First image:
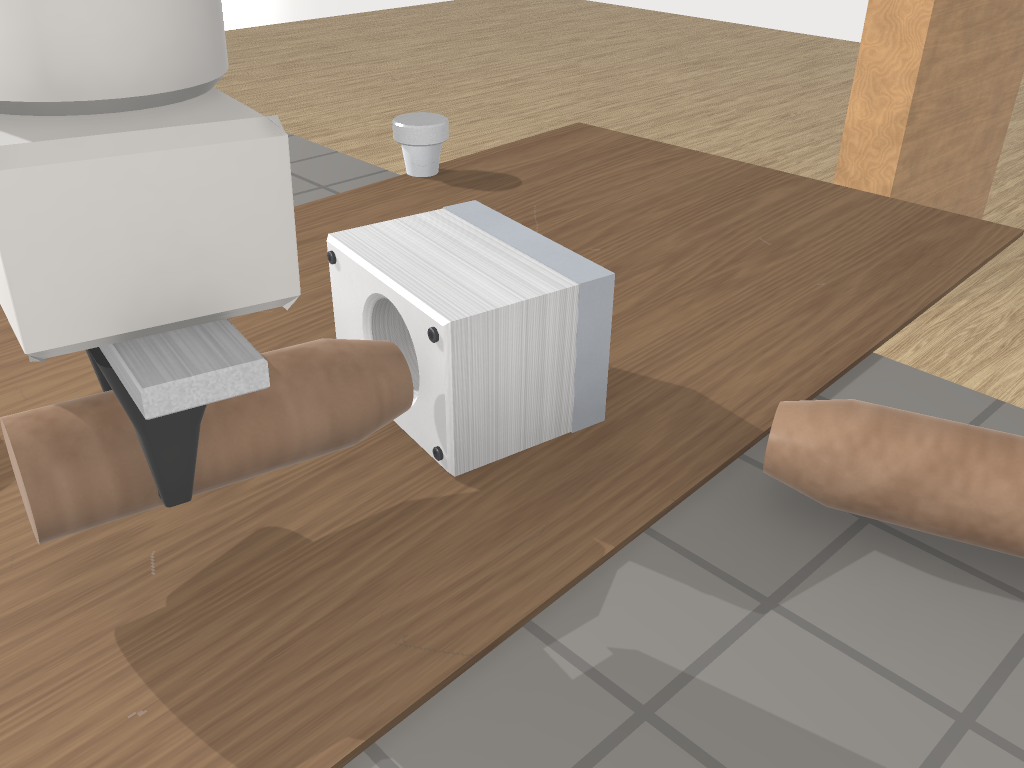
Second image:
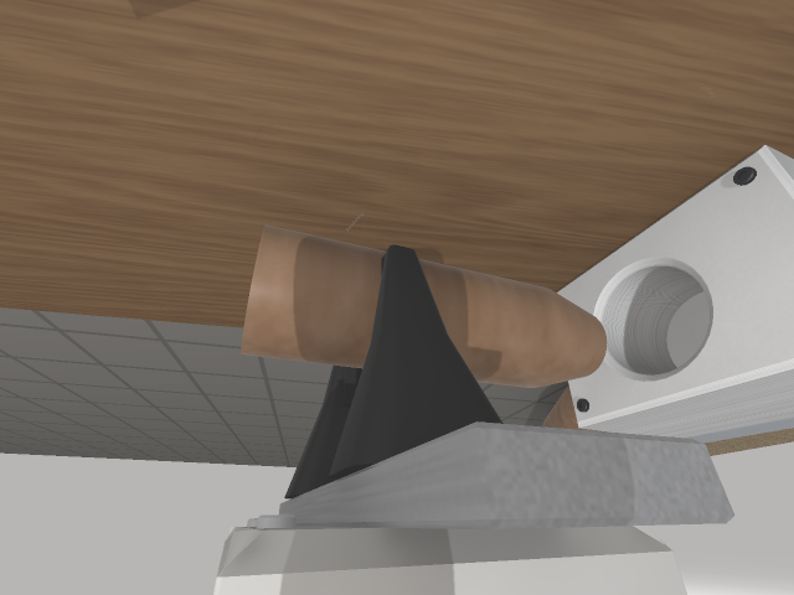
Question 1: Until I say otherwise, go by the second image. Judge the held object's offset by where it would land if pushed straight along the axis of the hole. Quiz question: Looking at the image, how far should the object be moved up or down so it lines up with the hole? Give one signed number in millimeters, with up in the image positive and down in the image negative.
+12 mm
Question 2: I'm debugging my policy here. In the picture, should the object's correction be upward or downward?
Upward
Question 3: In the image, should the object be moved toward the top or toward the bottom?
Top
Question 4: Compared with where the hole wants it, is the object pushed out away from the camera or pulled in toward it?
Pushed out
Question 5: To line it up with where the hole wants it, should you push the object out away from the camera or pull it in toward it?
Pull in
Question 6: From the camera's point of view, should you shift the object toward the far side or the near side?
The near side
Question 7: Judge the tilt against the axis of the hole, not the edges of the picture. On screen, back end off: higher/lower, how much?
Lower, 1.8°
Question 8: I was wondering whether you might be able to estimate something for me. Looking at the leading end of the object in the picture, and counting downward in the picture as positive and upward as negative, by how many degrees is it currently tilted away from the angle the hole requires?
-1.8°
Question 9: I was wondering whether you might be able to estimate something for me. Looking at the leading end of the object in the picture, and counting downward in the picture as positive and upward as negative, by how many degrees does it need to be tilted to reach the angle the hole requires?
+1.8°
